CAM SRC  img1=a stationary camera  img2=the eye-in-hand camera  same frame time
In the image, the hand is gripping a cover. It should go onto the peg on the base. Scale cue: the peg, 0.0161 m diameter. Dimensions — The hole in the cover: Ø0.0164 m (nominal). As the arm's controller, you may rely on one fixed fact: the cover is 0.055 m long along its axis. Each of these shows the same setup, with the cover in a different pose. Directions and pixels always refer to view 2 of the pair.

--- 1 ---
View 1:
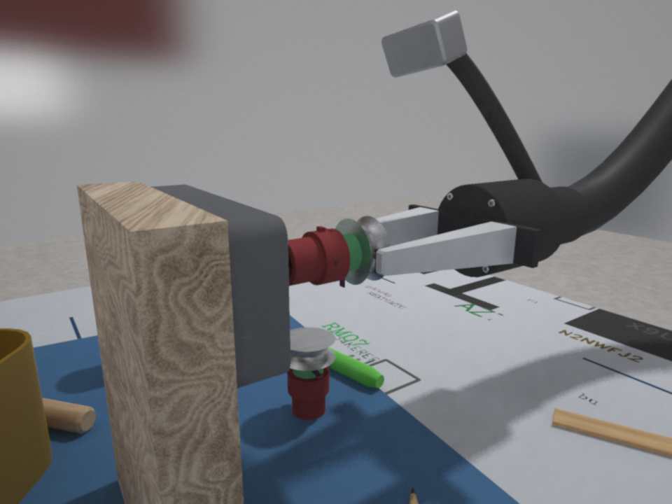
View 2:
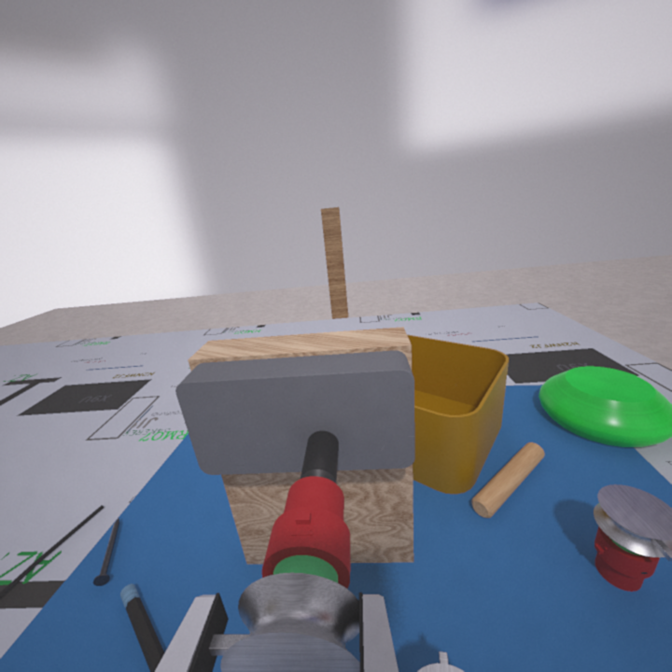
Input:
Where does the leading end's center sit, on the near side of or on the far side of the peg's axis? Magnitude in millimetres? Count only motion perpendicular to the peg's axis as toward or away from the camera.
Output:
0.0 mm
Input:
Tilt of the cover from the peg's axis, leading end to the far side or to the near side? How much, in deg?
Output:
0 deg

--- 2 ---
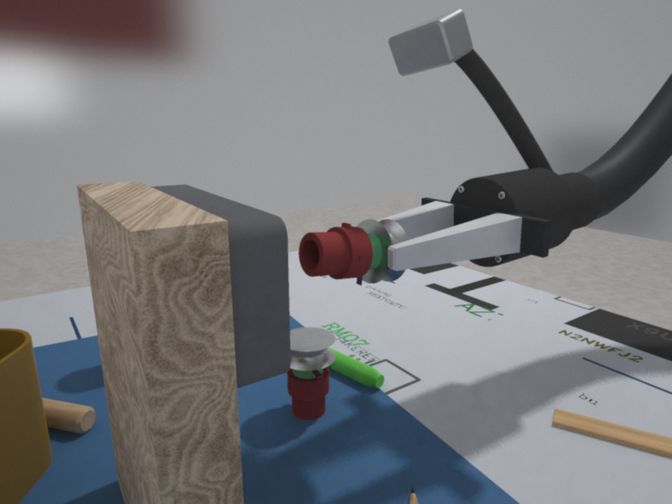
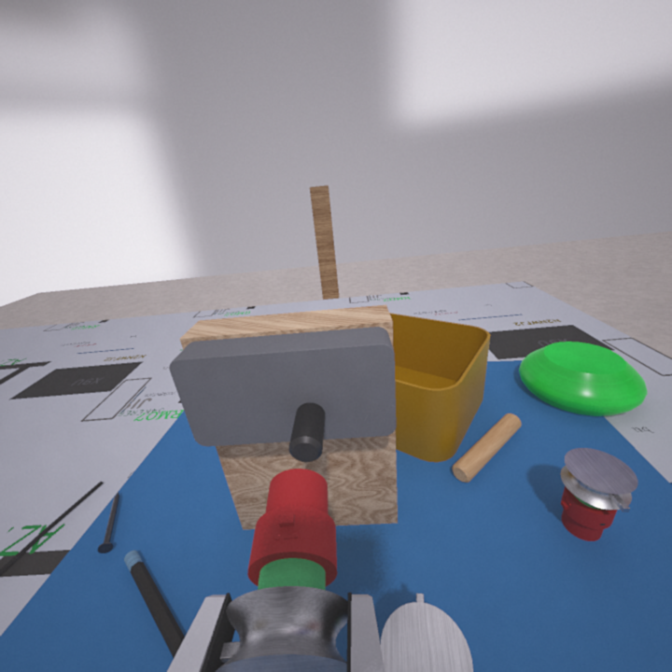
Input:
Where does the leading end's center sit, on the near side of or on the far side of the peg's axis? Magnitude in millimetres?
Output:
2.3 mm to the near side
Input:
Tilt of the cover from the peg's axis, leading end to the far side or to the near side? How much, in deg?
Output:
6 deg to the near side

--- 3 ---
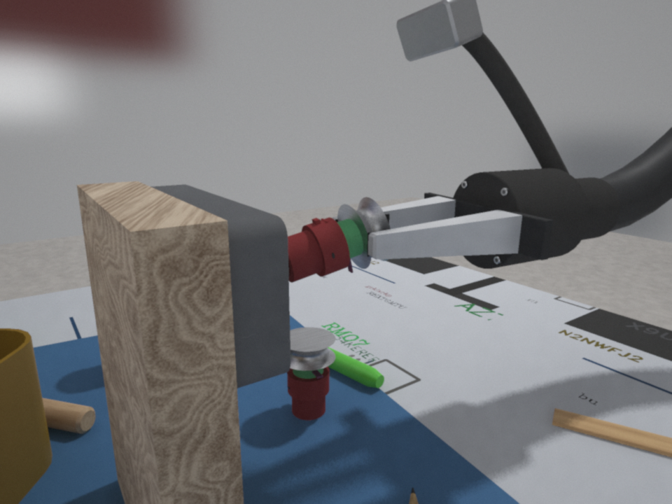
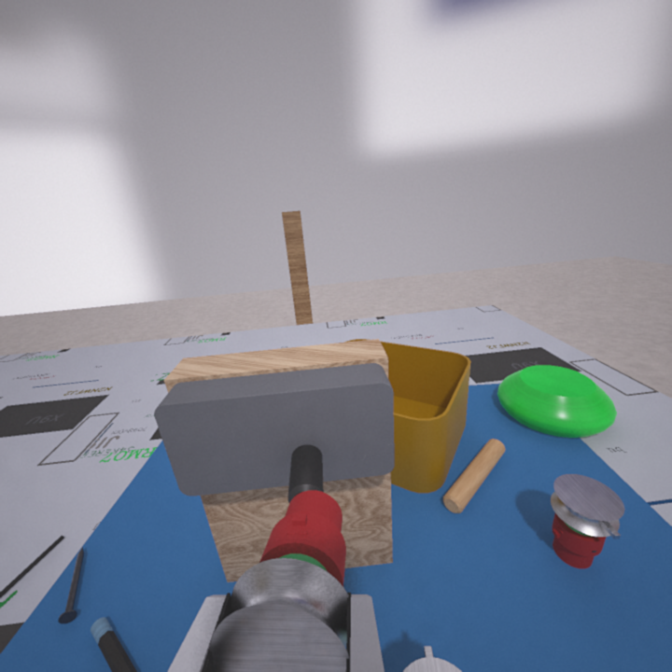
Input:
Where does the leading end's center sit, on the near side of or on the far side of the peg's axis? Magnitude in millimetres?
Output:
0.2 mm to the near side
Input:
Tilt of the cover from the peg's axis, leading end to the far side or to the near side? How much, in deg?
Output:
12 deg to the far side

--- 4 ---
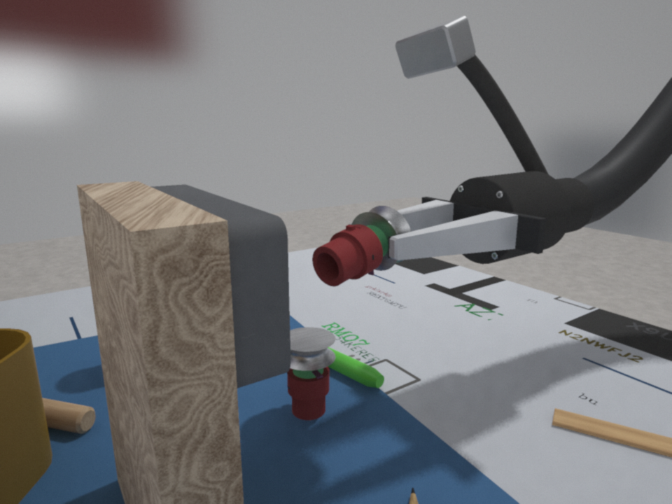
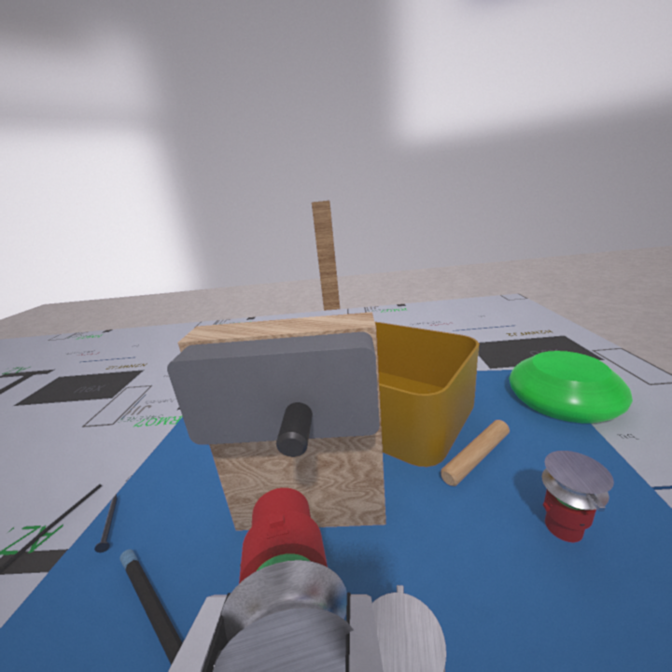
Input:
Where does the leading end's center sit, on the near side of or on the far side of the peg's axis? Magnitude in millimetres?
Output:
5.9 mm to the far side
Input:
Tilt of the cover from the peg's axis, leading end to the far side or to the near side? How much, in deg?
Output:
13 deg to the far side
